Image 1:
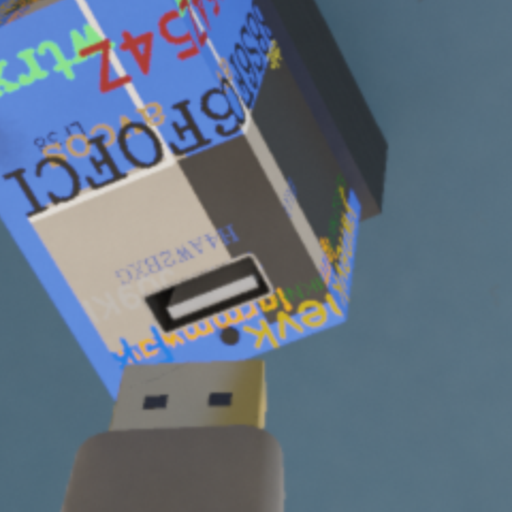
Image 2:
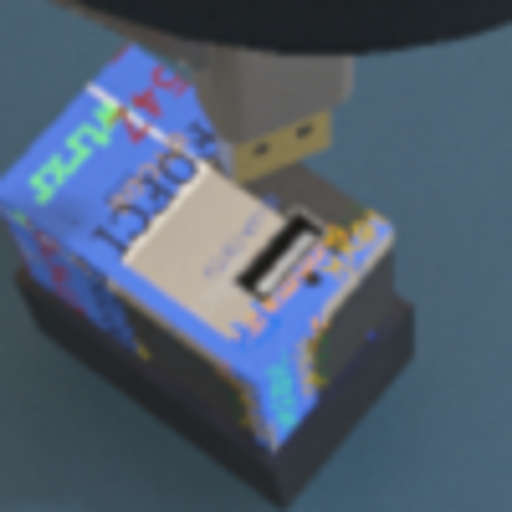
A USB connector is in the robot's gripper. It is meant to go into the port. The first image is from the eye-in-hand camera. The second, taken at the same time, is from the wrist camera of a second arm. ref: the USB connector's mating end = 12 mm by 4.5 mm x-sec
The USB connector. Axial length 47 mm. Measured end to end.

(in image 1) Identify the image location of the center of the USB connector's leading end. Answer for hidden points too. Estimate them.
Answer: (195, 381)
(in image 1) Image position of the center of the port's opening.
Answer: (207, 294)
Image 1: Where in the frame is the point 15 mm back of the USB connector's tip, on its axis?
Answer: (177, 500)
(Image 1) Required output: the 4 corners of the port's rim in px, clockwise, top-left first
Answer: (142, 297), (251, 254), (272, 292), (164, 333)
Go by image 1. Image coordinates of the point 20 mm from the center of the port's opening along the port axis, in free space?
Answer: (168, 420)
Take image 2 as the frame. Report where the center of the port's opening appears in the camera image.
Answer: (279, 256)
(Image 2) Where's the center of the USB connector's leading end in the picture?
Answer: (273, 151)
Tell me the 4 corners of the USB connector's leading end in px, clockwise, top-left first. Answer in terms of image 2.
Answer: (216, 156), (312, 115), (330, 146), (234, 188)
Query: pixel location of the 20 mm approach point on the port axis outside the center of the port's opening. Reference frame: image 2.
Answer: (266, 176)
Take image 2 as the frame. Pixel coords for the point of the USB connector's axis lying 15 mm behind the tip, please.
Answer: (273, 75)
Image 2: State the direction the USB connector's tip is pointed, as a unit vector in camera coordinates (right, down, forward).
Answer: [-0.09, 0.33, 0.94]
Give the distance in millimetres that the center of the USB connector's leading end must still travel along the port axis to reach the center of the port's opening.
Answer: 19 mm
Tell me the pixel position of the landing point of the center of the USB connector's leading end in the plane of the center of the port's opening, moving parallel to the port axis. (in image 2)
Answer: (285, 227)
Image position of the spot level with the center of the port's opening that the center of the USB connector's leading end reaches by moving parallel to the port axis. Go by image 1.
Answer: (228, 268)
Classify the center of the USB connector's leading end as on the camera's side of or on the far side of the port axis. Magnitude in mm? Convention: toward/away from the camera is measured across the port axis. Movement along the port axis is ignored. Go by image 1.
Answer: Camera's side, 4 mm
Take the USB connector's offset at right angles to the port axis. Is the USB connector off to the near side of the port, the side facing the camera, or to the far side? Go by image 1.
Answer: near
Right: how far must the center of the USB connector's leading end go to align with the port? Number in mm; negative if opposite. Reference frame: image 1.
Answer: -1
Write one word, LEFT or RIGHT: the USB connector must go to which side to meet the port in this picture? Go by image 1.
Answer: LEFT
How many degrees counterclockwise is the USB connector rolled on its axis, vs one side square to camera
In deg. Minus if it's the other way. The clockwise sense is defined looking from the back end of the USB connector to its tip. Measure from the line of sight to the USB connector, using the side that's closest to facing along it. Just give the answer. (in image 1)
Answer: +10
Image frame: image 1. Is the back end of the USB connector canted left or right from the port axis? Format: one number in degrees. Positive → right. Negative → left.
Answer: +5
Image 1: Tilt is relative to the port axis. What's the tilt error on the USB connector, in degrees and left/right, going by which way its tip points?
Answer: 5° left
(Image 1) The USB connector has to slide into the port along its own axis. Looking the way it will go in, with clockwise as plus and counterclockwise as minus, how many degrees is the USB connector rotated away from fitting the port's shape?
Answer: +24°
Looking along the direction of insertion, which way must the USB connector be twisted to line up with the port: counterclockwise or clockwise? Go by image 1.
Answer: counterclockwise
